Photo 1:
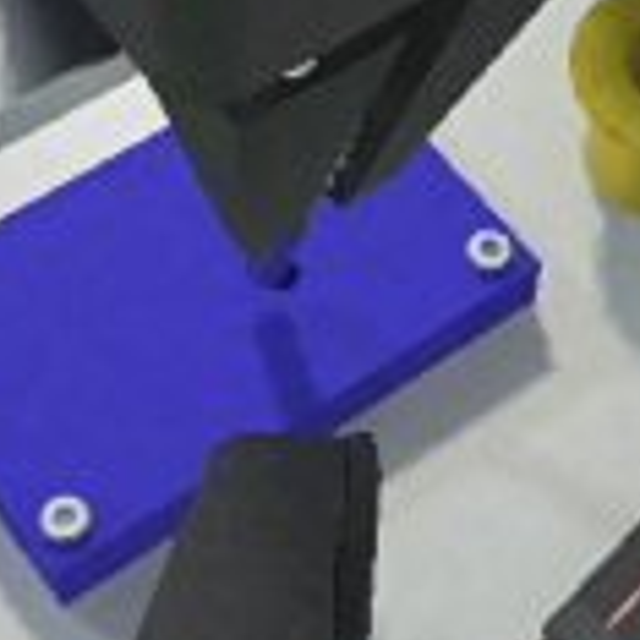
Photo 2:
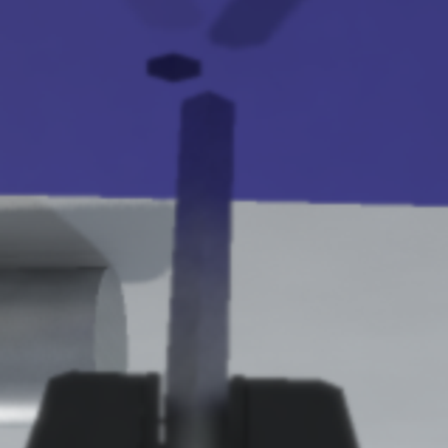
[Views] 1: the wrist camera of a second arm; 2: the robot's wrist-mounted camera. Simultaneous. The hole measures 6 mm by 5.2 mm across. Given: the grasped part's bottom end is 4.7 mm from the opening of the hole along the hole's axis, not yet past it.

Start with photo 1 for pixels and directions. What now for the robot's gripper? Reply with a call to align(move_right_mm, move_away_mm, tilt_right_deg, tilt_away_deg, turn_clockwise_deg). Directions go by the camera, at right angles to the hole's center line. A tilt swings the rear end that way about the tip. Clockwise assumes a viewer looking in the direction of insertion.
align(2.4, 2.5, -10, 15, 0)

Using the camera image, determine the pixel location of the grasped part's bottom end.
(264, 272)

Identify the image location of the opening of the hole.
(281, 274)

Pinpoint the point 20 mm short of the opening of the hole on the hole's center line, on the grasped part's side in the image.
(277, 195)

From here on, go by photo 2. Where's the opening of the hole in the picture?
(173, 68)

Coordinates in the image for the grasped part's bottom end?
(207, 109)

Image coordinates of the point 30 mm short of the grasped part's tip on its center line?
(196, 383)

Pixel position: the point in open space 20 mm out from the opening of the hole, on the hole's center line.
(166, 266)

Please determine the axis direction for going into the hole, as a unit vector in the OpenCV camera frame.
[0.05, -0.94, 0.35]

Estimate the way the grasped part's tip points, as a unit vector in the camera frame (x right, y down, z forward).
[0.07, -0.79, 0.61]

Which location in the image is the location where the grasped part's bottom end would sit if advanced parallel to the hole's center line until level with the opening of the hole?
(209, 64)

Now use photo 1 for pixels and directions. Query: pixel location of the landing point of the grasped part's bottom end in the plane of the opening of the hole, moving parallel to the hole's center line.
(265, 289)
